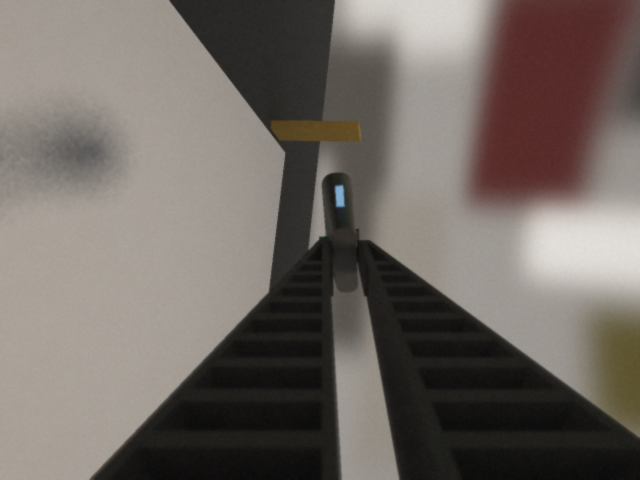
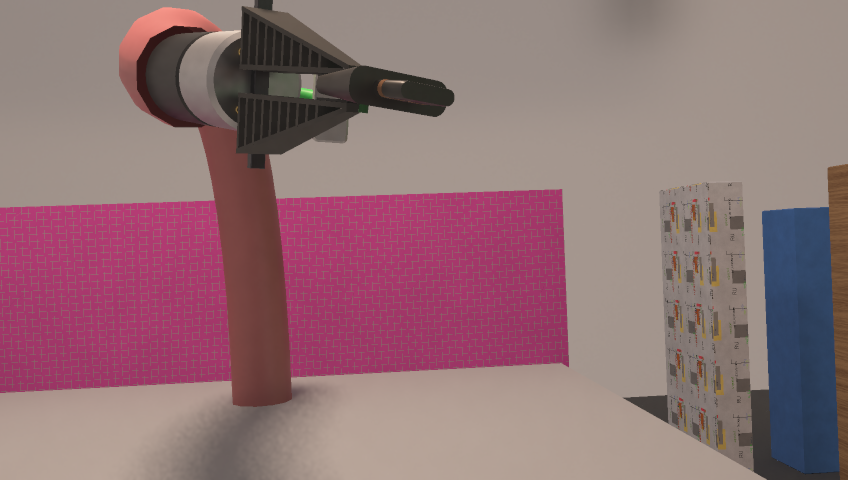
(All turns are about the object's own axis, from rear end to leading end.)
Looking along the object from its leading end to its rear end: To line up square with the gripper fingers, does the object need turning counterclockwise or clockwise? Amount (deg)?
counterclockwise, 5 degrees
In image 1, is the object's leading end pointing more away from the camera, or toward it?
away
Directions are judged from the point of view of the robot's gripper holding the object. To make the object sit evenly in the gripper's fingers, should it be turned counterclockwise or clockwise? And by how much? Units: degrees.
clockwise, 5 degrees
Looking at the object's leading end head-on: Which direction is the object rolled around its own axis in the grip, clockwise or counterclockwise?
clockwise
